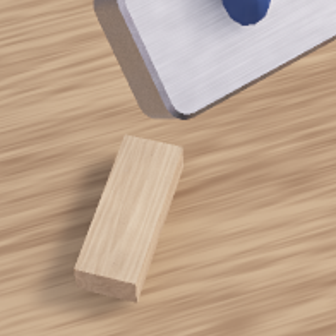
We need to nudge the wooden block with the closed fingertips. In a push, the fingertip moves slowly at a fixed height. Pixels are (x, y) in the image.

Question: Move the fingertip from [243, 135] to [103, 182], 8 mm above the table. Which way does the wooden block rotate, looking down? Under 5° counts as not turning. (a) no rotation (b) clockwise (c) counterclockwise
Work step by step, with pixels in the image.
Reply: In the image, it goes mostly left.
The center of mass is at [130, 216].
The push's line passes above the center of mass.
Pushing left, above the center of mass, turns it counterclockwise.
Answer: c
